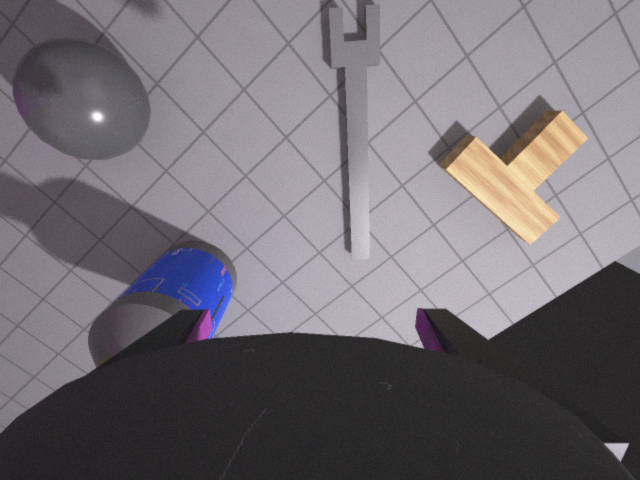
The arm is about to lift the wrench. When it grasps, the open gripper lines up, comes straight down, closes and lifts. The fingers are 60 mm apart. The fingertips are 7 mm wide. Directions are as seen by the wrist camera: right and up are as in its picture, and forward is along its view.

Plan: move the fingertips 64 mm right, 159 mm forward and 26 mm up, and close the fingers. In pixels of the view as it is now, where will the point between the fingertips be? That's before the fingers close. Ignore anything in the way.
(401, 235)

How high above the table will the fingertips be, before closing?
3 mm

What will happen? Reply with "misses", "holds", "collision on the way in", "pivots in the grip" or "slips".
collision on the way in

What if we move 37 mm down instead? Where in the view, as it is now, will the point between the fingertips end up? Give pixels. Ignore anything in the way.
(313, 443)

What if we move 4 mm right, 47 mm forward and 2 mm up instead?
(325, 287)

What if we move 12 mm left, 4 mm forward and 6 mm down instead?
(272, 334)

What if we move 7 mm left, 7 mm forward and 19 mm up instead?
(291, 252)

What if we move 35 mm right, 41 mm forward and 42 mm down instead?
(398, 397)

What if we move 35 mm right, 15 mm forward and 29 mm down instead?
(418, 394)

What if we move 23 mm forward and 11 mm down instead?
(314, 333)
